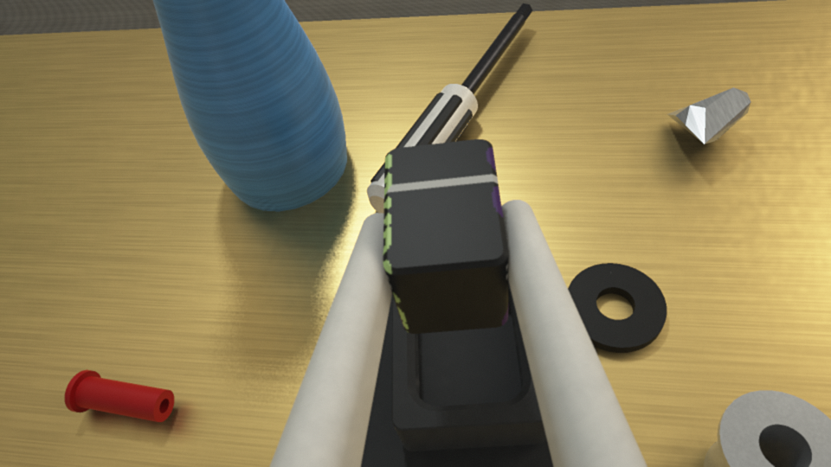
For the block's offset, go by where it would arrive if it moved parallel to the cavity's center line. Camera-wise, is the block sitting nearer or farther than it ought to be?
nearer

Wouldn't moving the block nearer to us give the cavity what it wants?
No

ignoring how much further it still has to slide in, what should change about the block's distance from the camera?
make it farther

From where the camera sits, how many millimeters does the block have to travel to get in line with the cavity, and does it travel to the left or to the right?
1.2 mm, to the right

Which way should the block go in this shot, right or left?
It should go right.

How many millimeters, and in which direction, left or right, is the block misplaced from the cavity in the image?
1.2 mm, left
